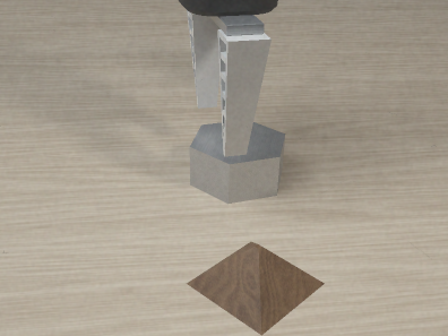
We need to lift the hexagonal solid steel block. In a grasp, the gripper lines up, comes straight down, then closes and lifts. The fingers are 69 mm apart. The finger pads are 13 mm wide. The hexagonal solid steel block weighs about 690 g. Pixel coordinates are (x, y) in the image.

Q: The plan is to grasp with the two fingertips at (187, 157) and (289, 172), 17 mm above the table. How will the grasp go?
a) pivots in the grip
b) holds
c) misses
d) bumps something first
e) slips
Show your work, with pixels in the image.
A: Way in: clear.
The fingers overlap it by 12 mm from their tips.
Width at the pads: 59 mm
Once gripped, the pads press on it head-on.
Weight: about 690 g
Center of mass: (238, 159), 12 mm horizontally from the middle of where it's gripped
The pads can hold that.
Answer: b
